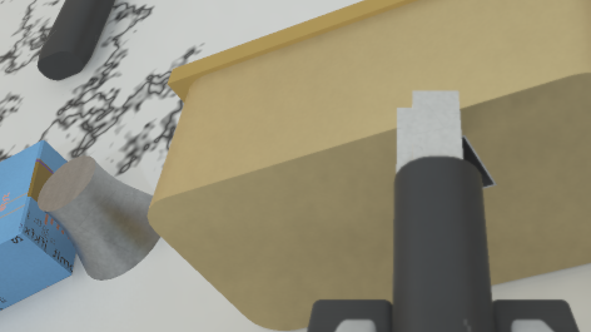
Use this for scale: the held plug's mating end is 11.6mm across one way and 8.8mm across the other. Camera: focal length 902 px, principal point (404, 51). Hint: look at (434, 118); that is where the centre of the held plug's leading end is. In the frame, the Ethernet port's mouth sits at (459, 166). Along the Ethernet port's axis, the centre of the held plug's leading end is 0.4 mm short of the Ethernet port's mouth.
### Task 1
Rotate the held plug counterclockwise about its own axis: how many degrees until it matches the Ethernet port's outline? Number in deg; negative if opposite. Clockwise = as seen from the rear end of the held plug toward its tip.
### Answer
26

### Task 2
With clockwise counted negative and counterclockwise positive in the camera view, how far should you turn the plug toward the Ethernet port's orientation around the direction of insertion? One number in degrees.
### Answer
+26°

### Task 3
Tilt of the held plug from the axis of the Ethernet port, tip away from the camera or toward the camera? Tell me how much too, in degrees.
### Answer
Away, 1°

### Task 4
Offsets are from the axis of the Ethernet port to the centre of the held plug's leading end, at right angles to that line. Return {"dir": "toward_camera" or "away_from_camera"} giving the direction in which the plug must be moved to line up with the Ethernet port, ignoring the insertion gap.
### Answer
{"dir": "away_from_camera"}

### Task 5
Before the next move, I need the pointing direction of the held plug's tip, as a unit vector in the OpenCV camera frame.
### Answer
[0.00, -0.65, 0.76]

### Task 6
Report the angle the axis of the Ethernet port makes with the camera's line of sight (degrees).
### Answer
49°

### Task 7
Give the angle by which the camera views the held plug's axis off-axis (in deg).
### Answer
45°

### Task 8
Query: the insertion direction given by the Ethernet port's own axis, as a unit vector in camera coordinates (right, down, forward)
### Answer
[0.06, -0.66, 0.74]

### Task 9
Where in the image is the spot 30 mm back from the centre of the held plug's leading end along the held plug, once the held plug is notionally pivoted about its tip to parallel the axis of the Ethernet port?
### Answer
(426, 294)

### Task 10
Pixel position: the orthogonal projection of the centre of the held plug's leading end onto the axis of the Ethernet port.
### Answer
(459, 168)

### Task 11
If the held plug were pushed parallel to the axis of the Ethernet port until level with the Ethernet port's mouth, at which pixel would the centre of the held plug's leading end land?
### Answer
(434, 116)
